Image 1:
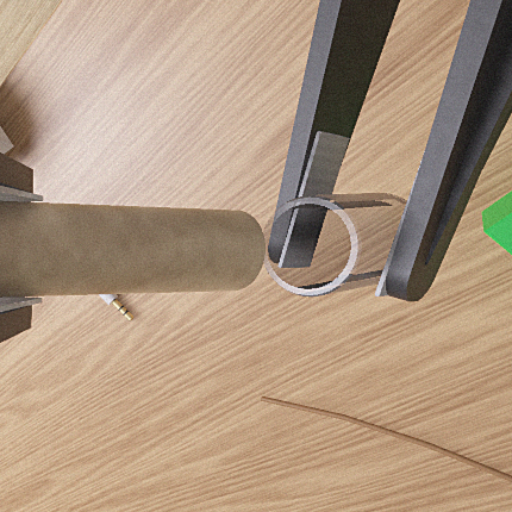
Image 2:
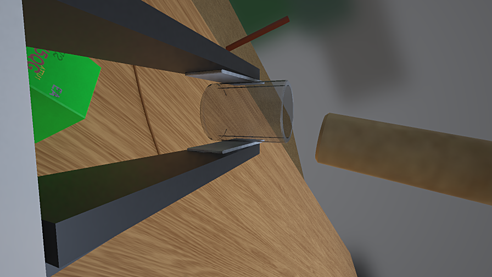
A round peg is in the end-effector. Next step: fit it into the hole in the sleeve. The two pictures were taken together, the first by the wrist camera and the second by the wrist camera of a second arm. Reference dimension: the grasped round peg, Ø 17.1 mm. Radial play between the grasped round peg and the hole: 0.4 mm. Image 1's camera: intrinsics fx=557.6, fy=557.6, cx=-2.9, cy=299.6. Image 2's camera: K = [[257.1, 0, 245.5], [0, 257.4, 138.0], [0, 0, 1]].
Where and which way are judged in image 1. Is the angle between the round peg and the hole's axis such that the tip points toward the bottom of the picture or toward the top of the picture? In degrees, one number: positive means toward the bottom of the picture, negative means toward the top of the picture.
5.4

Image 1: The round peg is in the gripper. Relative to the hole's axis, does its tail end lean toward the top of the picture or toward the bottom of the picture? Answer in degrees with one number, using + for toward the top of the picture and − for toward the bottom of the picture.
5.4

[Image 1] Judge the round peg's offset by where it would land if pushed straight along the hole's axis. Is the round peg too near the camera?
No

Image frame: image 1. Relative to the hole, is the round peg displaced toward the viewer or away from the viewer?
Away from the viewer

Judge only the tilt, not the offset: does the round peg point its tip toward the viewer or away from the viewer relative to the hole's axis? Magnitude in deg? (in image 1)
Toward, 9.2°

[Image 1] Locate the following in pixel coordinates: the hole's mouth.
[306, 246]

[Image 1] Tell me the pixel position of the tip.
[236, 250]

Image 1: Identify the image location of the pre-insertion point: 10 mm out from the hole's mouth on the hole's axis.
[277, 250]

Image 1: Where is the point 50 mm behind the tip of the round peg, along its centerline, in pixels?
[22, 249]

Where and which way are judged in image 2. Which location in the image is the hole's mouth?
[288, 111]

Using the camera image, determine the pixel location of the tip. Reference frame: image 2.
[320, 137]

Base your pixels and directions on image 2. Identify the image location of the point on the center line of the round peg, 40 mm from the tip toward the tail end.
[465, 167]

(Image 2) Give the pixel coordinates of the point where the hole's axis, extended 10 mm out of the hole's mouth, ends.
[318, 111]

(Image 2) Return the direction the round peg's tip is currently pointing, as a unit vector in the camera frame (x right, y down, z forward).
[-0.91, -0.21, 0.36]

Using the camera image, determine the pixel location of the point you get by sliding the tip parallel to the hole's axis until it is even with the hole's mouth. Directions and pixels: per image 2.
[289, 136]

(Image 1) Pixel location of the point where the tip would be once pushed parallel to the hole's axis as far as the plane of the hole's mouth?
[267, 247]
